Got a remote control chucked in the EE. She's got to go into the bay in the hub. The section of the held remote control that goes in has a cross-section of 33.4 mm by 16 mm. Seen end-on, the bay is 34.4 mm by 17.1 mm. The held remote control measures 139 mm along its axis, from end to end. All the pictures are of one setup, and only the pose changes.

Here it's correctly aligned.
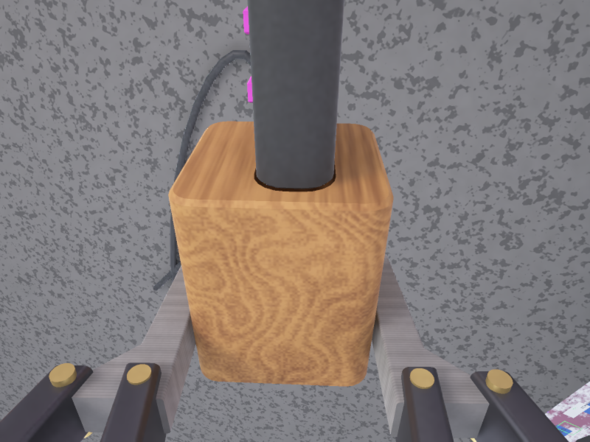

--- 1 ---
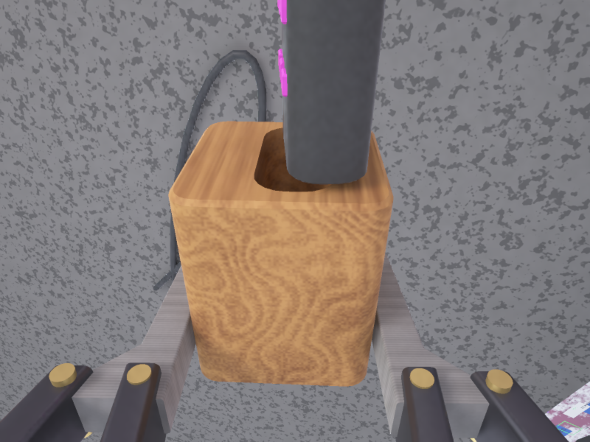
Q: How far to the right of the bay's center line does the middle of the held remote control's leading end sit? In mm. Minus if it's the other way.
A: +5.4

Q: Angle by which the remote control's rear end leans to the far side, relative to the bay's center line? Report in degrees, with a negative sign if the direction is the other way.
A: 0

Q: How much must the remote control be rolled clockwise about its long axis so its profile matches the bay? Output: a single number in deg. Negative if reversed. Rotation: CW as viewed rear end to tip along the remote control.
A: +6

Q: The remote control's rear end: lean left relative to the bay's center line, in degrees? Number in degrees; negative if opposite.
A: 0

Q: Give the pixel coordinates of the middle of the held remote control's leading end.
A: x=320, y=149

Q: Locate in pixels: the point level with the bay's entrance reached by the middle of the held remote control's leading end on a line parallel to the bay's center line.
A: x=320, y=158

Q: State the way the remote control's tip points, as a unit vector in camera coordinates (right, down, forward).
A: [0.00, 0.83, 0.55]

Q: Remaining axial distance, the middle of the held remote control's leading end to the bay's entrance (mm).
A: 2.1 mm

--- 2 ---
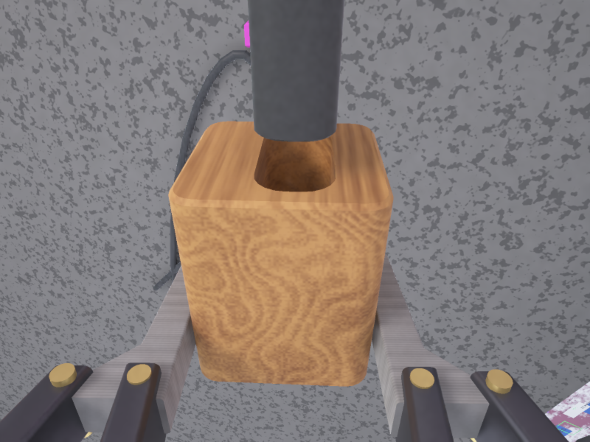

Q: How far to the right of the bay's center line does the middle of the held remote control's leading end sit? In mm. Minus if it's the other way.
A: 0.0

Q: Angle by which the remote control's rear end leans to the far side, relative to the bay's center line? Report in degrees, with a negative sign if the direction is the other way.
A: 0

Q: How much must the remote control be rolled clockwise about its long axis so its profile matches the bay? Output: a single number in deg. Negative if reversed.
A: 0

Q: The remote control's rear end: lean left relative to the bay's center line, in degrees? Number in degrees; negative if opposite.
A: 0

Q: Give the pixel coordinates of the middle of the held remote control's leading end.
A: x=297, y=112

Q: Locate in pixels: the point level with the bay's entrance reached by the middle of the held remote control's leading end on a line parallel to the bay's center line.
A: x=296, y=154

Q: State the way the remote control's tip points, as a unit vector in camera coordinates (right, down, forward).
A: [-0.01, 0.83, 0.55]

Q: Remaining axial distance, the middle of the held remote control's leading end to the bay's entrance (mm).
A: 10.0 mm

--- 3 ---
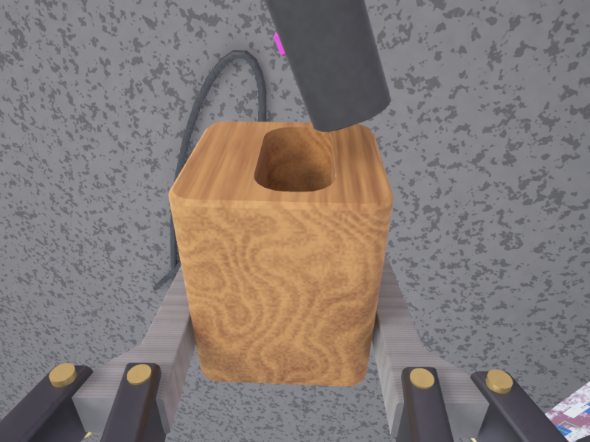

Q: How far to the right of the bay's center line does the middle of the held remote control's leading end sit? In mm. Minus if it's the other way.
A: +10.9

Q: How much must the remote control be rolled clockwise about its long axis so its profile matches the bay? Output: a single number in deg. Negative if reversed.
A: 0

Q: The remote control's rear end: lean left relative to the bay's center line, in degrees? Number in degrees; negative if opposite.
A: +22

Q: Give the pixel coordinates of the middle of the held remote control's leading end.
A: x=348, y=98

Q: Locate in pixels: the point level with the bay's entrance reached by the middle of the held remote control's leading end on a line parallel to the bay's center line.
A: x=344, y=149

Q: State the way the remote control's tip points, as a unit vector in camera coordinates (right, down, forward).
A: [0.37, 0.79, 0.50]

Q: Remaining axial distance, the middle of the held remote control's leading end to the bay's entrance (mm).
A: 12.1 mm

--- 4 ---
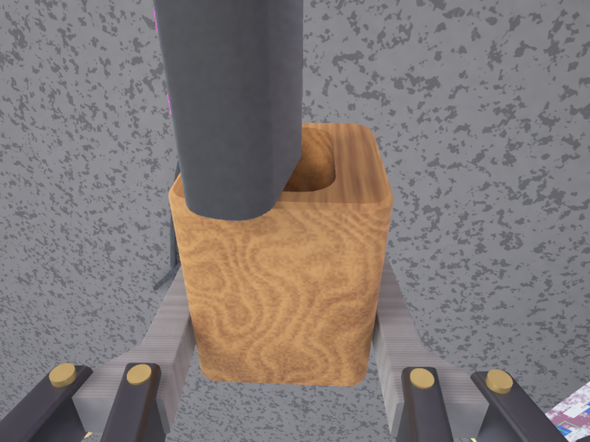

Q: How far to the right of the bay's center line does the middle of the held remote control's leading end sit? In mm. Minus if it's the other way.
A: -10.0

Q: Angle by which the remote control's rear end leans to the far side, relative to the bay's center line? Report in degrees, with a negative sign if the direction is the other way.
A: 0

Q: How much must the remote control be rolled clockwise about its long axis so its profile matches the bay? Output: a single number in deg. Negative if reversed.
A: -11

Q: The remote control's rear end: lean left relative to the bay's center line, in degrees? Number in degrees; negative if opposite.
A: 0

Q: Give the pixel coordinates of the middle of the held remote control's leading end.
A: x=249, y=175

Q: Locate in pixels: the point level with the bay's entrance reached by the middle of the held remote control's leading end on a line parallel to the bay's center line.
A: x=250, y=184

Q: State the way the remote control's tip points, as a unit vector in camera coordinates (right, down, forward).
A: [0.00, 0.84, 0.55]

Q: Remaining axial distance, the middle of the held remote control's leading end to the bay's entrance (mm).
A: 2.1 mm
